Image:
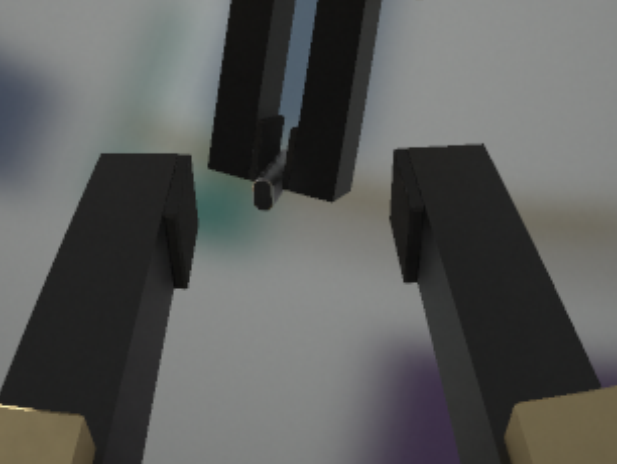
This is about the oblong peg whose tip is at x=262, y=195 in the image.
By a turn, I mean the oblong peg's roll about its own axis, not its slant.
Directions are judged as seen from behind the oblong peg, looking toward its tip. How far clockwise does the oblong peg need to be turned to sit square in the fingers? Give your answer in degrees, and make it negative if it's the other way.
-7
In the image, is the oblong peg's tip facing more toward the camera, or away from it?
Toward
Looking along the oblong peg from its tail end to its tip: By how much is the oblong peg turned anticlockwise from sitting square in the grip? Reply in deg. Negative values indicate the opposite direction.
-7
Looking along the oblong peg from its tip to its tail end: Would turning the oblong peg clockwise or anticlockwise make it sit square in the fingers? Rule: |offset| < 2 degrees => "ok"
Clockwise
